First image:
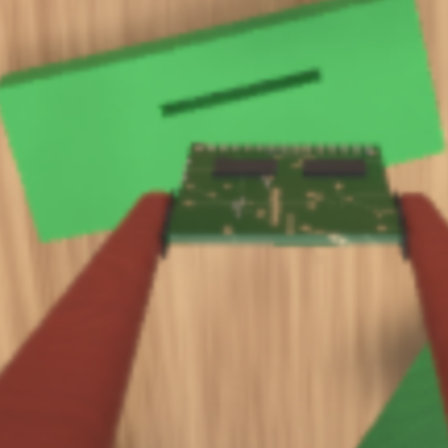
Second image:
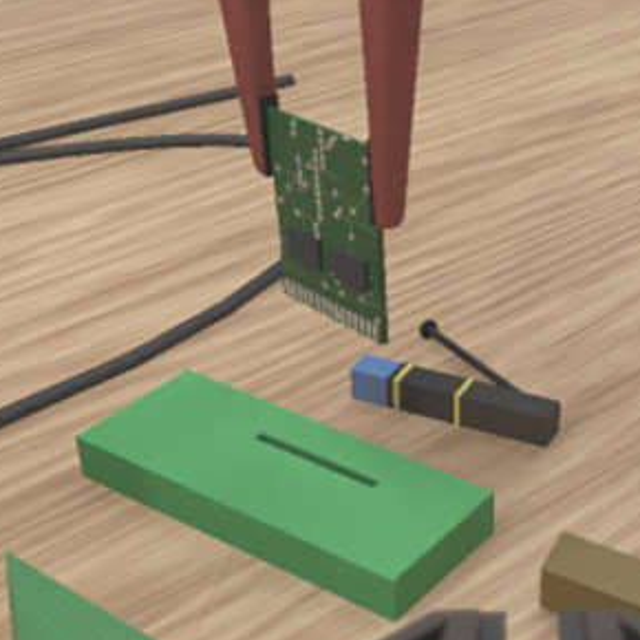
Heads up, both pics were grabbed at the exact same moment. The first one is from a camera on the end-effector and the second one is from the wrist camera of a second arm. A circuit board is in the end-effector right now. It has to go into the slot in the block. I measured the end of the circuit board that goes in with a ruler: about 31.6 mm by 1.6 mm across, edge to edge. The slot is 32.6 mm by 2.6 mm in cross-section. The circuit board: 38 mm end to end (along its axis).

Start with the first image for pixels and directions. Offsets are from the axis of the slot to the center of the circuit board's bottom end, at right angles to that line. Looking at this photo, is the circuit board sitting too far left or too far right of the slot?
It's sitting too far right.

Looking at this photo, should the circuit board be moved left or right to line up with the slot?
It should be moved left.

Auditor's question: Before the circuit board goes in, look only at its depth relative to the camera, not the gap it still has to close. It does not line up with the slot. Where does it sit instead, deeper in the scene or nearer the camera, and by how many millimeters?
Nearer the camera, 1.5 mm

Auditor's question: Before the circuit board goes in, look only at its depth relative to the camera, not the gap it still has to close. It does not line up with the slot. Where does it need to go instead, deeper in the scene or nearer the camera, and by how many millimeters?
Deeper in the scene, 1.5 mm

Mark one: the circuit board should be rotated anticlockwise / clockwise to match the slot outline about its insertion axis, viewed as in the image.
anticlockwise

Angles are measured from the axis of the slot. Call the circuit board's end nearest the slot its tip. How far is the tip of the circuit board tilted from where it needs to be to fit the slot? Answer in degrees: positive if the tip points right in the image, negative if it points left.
+3°

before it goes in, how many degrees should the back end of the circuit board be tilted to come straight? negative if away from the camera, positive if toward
-2°
